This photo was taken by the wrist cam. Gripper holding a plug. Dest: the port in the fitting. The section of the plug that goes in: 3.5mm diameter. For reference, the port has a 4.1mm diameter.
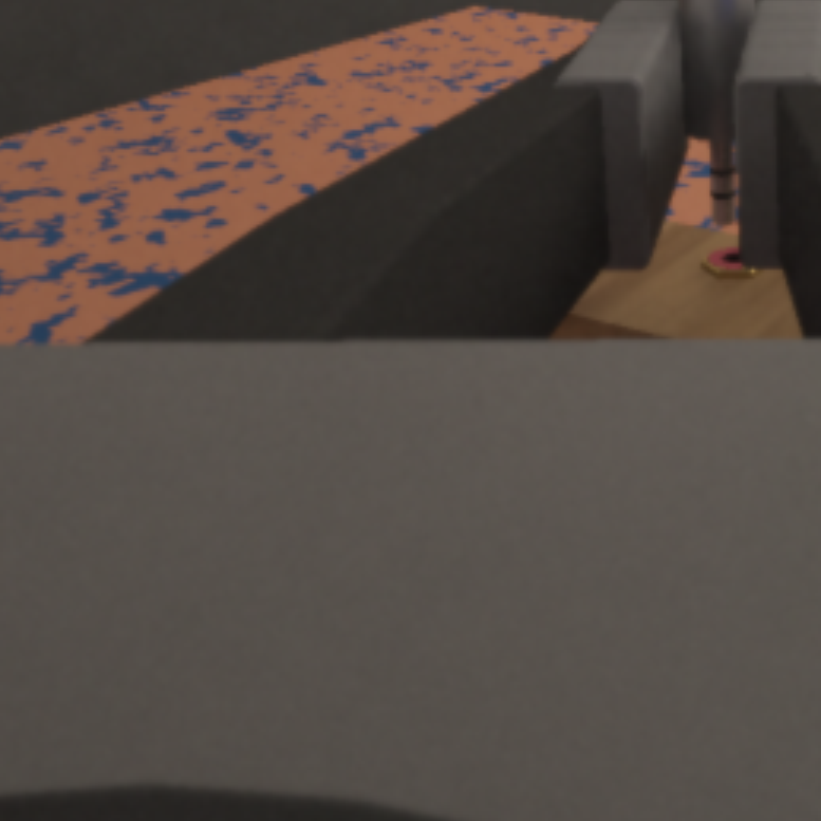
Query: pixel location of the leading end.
[724, 223]
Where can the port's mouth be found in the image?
[734, 258]
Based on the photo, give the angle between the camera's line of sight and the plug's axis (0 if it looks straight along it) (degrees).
69°
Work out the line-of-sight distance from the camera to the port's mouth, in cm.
20.3 cm
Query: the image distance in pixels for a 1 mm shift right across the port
6.7
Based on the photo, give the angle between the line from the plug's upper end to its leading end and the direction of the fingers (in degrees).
90°
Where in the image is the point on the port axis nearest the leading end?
[734, 207]
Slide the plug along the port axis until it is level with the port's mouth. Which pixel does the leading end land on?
[724, 275]
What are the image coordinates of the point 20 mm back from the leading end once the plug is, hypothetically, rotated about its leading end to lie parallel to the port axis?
[724, 89]
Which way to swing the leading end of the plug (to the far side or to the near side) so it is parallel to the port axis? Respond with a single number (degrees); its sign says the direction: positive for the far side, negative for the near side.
0
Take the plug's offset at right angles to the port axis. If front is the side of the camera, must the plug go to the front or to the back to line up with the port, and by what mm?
To the back, 6.2 mm.
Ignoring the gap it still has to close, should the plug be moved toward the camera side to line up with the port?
No
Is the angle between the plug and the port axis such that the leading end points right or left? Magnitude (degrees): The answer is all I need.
right, 2°
